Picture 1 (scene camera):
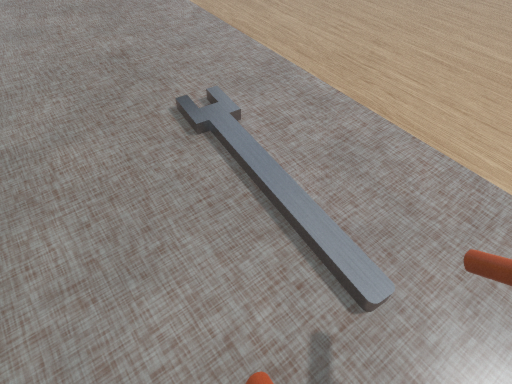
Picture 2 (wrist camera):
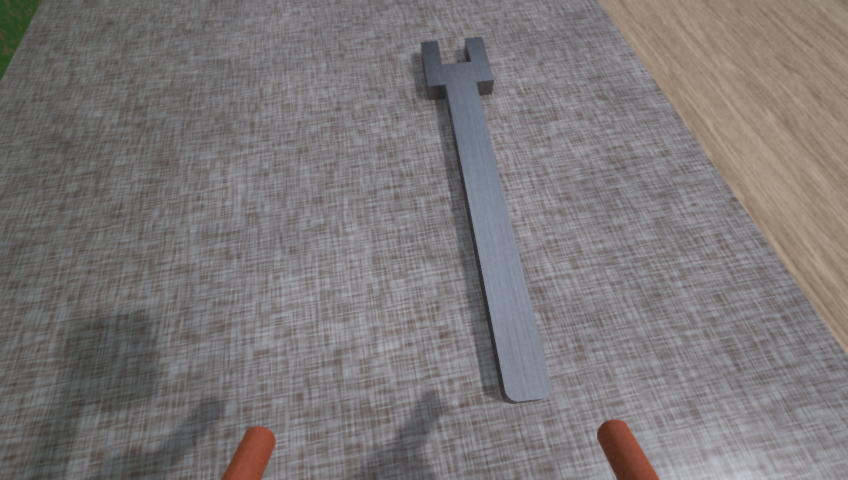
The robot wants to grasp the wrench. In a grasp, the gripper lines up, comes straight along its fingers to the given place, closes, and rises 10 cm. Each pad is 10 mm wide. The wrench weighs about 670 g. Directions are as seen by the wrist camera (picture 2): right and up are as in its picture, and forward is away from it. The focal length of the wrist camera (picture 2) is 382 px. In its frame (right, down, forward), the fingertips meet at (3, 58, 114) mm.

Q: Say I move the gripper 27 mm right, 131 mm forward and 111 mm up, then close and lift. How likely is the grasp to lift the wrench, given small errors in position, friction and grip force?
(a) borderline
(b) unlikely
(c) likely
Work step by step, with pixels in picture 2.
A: Open fingertips: (397, 160) and (546, 156)
Their height above the table: 11 mm
Way in: clear.
The fingers overlap it by 9 mm from their tips.
Width at the pads: 22 mm
Once gripped, the pads press on it about 5° from head-on.
Weight: about 670 g
Center of mass: (476, 163)
The pads can hold that.
Answer: c

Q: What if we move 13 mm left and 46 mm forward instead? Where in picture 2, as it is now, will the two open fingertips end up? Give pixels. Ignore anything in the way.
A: (287, 379) and (515, 375)

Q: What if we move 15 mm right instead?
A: (327, 437) and (648, 431)

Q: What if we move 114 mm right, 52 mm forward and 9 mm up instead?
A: (582, 354) and (805, 350)

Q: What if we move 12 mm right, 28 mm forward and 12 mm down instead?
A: (336, 429) and (593, 424)

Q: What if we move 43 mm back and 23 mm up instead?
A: (186, 434) and (703, 425)

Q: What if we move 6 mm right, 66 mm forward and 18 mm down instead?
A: (342, 403) and (545, 399)

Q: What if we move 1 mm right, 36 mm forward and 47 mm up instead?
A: (314, 272) and (558, 266)

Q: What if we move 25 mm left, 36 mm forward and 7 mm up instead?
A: (249, 371) and (491, 366)
